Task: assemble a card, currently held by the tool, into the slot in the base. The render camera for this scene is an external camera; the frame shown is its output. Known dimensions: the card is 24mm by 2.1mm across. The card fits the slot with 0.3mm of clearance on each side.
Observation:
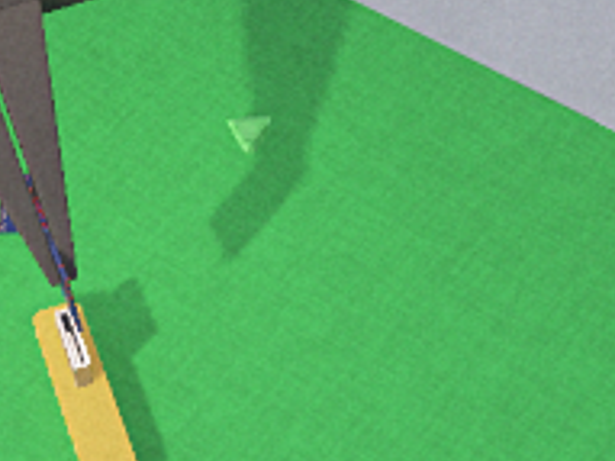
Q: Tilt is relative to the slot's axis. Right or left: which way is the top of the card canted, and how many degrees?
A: Left, 4 degrees
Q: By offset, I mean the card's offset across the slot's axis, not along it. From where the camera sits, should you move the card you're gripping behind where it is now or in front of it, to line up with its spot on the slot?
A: Behind
